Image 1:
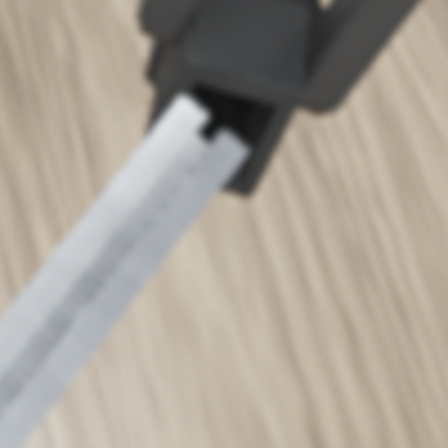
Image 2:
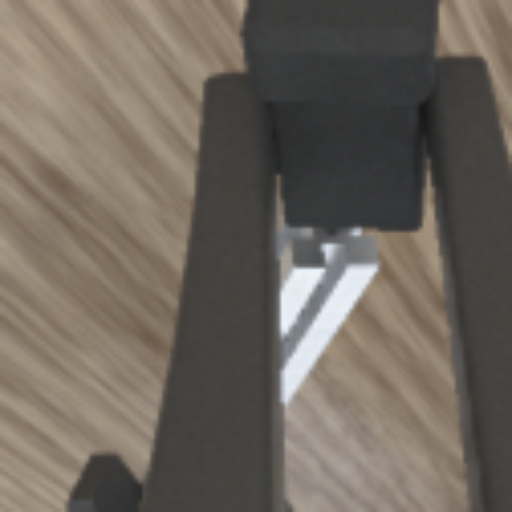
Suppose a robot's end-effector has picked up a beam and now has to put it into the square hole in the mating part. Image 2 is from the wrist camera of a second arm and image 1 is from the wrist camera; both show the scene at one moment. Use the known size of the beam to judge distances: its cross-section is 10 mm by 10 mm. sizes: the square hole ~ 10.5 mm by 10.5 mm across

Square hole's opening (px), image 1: (219, 132)
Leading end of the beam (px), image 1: (190, 151)
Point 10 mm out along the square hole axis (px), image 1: (213, 176)
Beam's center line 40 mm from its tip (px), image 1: (29, 355)
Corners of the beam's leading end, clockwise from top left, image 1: (182, 95), (247, 151), (198, 204), (135, 151)
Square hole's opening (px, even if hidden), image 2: (358, 176)
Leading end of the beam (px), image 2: (331, 226)
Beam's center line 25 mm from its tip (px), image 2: (285, 305)
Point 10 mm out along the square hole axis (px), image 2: (363, 230)
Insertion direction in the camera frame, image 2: [-0.03, -0.68, -0.74]
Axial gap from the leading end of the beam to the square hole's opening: 0.80 cm
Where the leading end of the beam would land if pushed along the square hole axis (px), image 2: (326, 182)
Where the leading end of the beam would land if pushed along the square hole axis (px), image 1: (195, 116)
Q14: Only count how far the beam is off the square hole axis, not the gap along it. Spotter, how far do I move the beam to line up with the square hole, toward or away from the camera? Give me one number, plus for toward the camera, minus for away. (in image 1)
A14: -2.0 mm
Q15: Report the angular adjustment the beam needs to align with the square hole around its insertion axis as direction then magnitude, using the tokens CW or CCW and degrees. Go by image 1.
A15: CCW 14.5
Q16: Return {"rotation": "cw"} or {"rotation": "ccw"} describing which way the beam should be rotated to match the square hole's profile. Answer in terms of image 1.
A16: {"rotation": "ccw"}
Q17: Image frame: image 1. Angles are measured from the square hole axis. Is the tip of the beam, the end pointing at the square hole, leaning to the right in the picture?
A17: Yes
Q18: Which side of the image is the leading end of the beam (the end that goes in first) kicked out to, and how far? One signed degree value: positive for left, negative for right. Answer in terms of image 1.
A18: -20.3°
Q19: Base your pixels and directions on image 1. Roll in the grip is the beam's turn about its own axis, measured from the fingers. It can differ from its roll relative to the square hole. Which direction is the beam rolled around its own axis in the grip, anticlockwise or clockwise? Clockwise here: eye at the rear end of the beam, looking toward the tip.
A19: Clockwise
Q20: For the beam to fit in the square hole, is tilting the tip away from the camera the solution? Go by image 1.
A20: Yes
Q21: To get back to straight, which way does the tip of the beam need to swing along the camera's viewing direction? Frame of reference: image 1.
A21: Away from the camera
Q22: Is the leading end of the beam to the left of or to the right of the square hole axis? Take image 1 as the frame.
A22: Left
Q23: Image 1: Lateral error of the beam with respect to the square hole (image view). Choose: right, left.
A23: Left
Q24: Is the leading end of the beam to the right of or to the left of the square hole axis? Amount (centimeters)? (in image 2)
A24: Left, 0.36 cm
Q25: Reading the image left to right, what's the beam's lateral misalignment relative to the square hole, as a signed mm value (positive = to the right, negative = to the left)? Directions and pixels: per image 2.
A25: -3.6 mm
